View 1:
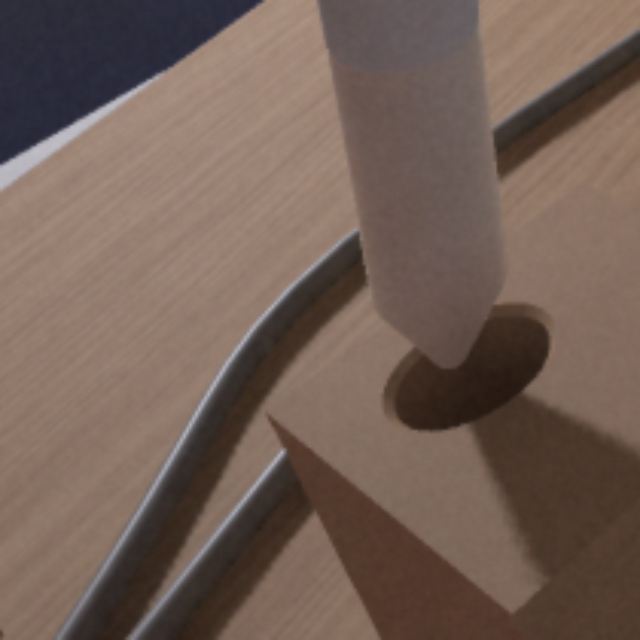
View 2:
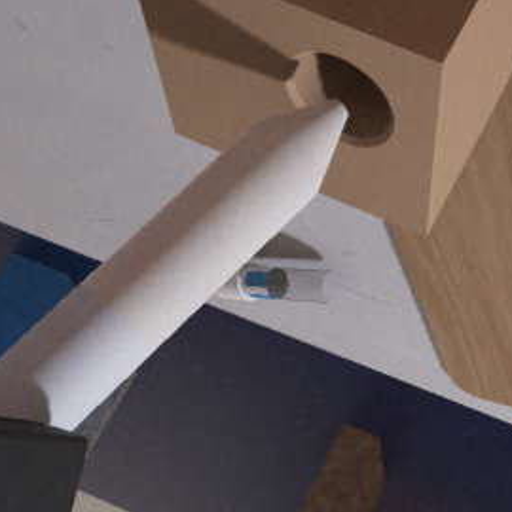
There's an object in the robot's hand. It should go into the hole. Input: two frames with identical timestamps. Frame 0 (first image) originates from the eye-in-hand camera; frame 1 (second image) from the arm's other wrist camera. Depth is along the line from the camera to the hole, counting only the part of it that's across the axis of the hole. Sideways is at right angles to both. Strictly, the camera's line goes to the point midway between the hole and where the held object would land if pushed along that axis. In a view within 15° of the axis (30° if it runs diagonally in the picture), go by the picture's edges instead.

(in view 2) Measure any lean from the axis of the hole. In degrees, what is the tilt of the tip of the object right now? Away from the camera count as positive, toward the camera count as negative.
-11°
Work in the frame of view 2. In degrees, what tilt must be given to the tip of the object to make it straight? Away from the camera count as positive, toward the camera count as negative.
+11°
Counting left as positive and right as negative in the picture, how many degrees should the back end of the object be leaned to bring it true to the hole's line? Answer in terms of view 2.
-15°
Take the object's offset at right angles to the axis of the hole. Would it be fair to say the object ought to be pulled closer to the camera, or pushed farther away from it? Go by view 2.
pushed
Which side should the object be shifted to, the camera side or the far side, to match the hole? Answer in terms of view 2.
The far side, 1.2 mm.
